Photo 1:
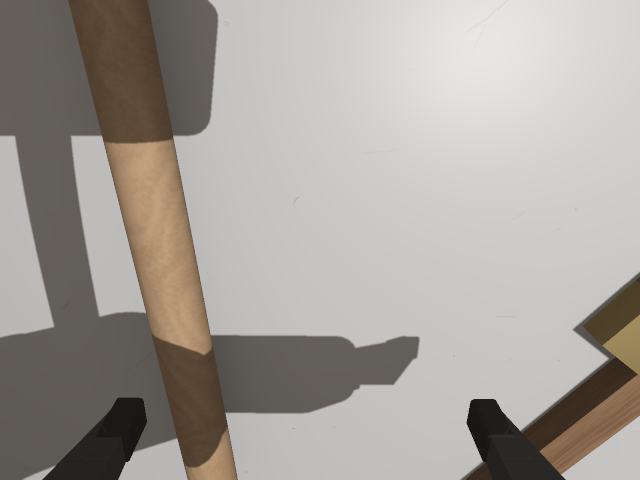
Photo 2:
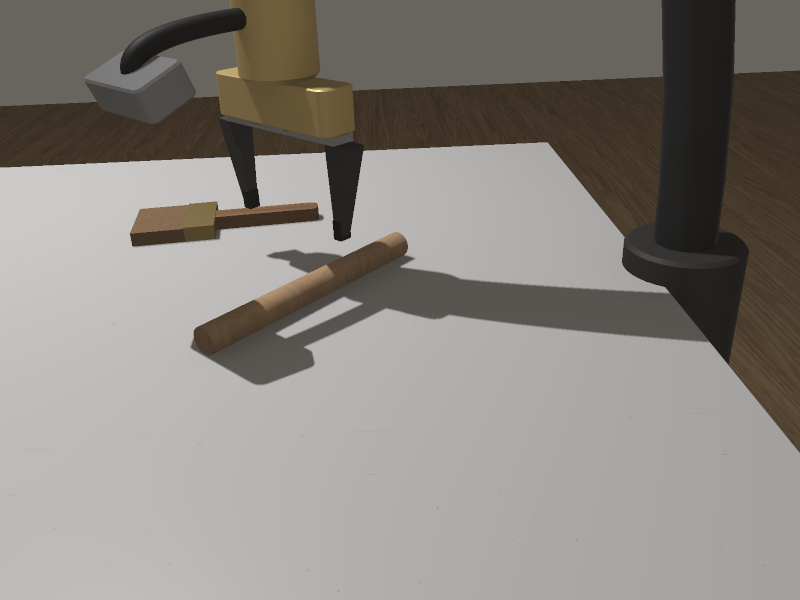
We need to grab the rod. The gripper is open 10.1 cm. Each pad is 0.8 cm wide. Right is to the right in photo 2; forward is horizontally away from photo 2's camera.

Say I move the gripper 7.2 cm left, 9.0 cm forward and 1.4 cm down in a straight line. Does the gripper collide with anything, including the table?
No
